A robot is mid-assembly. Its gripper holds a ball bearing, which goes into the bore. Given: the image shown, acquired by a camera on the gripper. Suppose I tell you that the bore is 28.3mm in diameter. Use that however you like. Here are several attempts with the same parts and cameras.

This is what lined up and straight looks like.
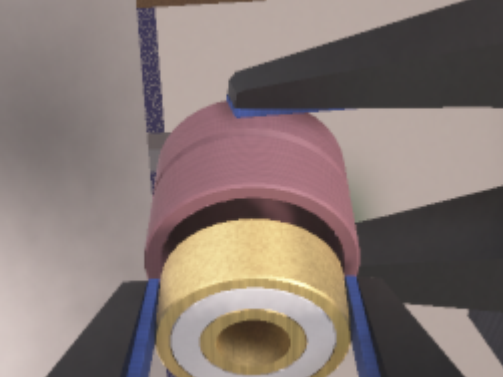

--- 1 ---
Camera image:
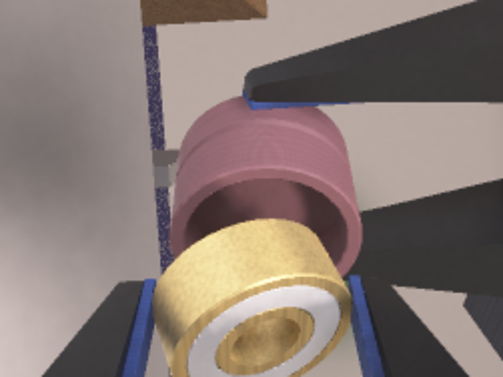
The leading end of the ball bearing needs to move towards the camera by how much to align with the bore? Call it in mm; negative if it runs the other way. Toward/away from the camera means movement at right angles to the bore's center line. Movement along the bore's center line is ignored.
-6.1
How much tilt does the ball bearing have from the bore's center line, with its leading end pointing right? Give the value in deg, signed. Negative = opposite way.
-20
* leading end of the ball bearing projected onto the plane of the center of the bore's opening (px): (241, 216)
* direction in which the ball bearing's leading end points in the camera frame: [-0.36, -0.62, 0.70]

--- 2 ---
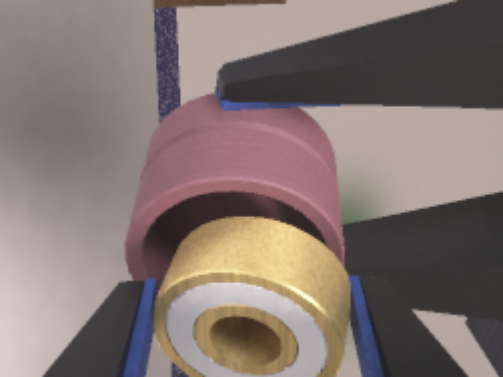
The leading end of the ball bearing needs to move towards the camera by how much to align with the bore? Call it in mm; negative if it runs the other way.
1.9
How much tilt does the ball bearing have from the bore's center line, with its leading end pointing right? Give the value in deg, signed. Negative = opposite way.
11
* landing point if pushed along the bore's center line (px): (261, 272)
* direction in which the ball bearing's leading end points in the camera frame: [0.19, -0.59, 0.79]

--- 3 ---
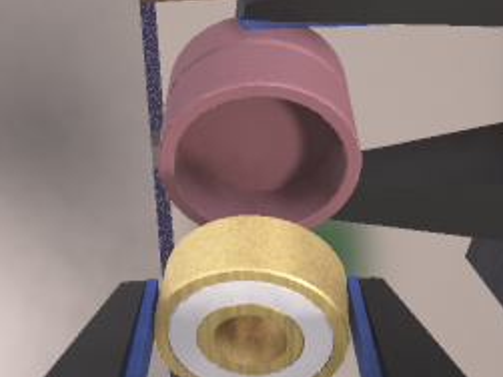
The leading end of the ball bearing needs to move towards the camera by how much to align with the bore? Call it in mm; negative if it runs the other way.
7.9
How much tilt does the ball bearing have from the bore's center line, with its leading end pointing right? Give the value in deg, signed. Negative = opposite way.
5
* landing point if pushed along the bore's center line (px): (254, 204)
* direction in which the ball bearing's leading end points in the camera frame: [0.05, -0.57, 0.82]

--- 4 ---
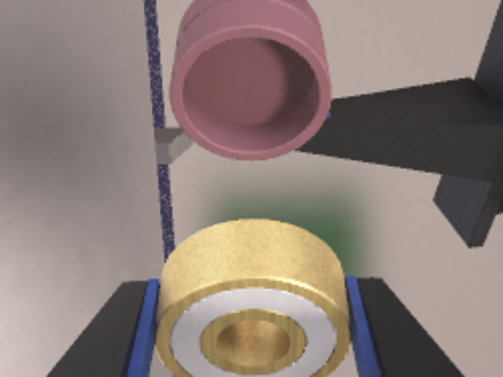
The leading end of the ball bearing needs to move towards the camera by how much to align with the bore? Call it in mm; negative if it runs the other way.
0.1
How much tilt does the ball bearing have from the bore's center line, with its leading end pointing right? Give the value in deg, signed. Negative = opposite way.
0
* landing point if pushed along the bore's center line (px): (250, 99)
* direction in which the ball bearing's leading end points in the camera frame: [-0.03, -0.62, 0.79]

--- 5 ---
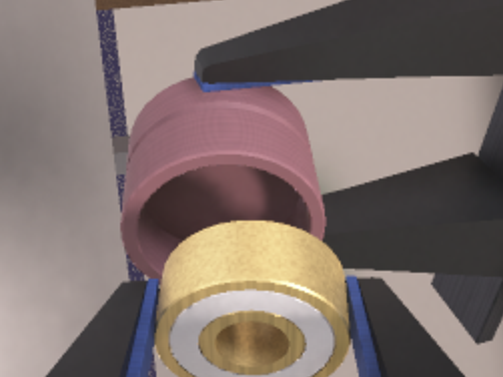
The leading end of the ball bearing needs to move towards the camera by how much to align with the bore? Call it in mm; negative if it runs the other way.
0.0
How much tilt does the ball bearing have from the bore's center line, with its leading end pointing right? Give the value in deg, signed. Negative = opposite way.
5
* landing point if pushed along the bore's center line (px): (248, 230)
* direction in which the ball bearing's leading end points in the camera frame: [0.00, -0.63, 0.78]

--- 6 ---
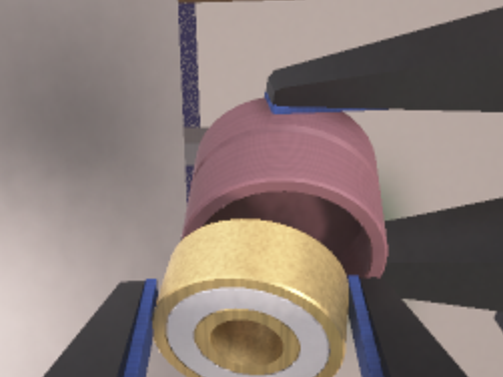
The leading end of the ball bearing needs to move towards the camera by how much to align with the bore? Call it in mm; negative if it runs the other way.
-2.3
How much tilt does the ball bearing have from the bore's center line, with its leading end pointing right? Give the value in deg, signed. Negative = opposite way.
6
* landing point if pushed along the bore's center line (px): (260, 247)
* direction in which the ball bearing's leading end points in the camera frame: [0.13, -0.62, 0.77]

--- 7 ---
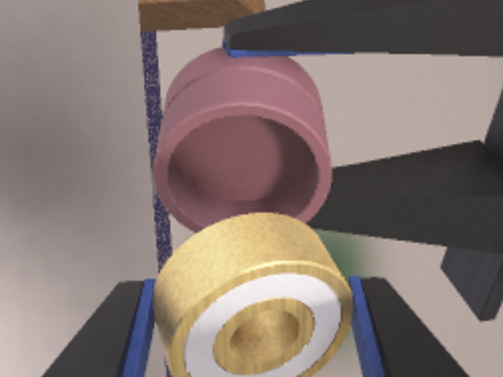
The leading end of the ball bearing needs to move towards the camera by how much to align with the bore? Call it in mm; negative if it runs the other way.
-3.1
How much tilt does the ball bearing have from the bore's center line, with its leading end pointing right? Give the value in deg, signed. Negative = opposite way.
-17
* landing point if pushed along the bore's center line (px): (242, 166)
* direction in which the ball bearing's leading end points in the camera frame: [-0.33, -0.53, 0.78]
